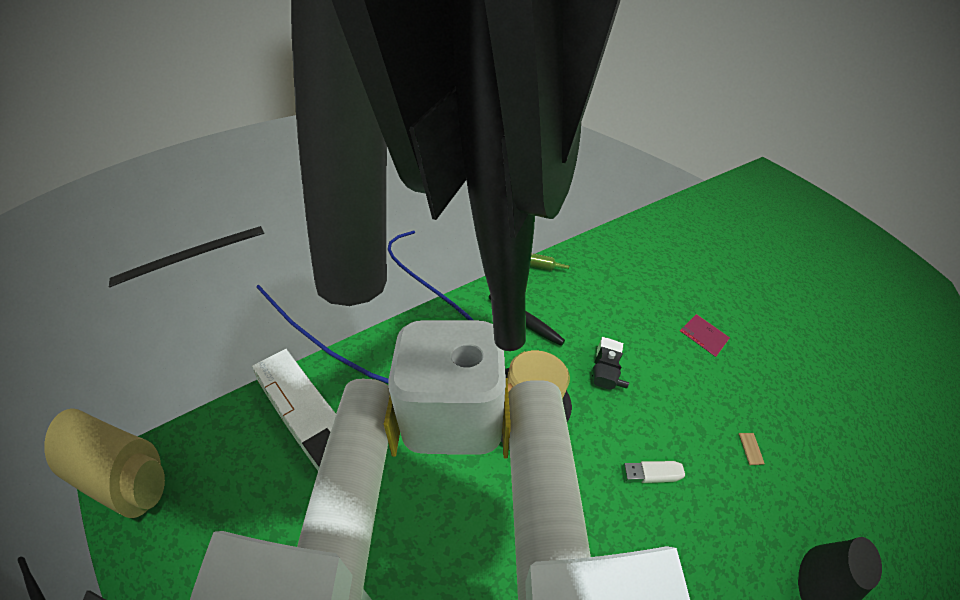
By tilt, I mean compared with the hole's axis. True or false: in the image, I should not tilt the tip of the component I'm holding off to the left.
False

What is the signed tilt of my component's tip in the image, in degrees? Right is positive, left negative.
5°

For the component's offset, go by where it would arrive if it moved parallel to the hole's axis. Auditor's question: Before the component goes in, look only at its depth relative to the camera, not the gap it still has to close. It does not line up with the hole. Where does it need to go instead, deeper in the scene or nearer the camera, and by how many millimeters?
Deeper in the scene, 2.2 mm

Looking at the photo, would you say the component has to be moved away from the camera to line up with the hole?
Yes

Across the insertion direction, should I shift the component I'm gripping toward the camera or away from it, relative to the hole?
I should shift it away from the camera.

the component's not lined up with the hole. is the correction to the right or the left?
to the left

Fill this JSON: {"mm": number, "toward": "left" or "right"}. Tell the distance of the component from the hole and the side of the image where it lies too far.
{"mm": 8.7, "toward": "right"}
